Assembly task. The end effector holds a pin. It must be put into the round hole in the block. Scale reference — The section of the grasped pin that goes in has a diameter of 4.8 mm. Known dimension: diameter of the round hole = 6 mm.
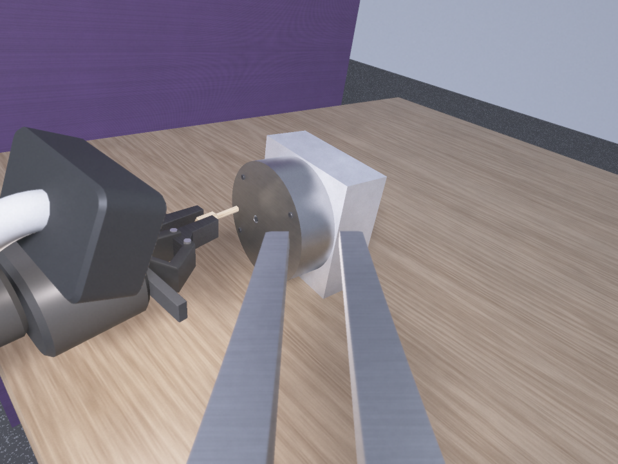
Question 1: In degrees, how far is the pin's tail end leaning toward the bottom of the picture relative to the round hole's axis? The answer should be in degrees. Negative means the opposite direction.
7

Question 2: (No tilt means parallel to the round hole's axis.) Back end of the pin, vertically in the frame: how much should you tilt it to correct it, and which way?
7°, up

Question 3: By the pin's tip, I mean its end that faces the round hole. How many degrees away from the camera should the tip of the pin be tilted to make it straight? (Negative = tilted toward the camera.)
-8°

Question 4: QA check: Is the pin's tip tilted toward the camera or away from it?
The tip is tilted 8° away from the camera.

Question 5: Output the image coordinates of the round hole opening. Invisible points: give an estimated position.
(255,219)

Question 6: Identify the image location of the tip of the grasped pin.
(236,208)

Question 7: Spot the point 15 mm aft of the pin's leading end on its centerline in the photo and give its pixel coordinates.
(221,214)

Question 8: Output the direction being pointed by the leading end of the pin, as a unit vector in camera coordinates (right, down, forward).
[0.65, -0.34, 0.68]

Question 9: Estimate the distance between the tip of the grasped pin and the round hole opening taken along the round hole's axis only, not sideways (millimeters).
12.1 mm

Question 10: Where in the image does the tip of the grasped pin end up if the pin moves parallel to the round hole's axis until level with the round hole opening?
(250,205)

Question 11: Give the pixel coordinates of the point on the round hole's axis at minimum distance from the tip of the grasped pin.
(242,222)

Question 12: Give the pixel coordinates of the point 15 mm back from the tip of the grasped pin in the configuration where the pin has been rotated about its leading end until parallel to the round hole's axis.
(219,212)
